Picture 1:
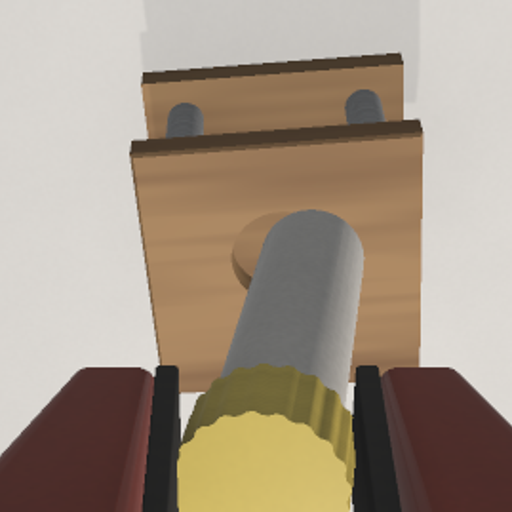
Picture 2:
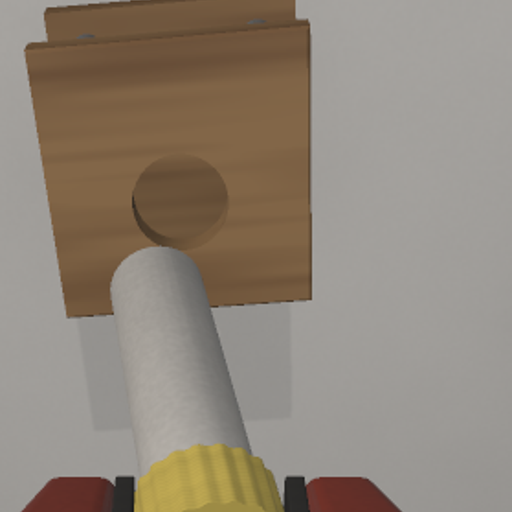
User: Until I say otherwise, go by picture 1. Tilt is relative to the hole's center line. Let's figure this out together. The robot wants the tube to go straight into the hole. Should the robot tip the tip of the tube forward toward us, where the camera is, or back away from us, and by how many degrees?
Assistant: Forward toward us, 7 degrees.

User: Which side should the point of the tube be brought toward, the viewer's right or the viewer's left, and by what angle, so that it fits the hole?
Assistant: The viewer's left, 7°

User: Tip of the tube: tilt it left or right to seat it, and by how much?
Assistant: Left by 7°

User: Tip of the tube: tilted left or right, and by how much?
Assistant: Right by 7°

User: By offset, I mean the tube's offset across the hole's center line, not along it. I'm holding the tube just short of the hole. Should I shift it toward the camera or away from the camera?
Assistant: I should shift it away from the camera.

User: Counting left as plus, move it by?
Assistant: 3.8 mm

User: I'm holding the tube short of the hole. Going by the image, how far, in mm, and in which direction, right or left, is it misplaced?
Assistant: 3.8 mm, right
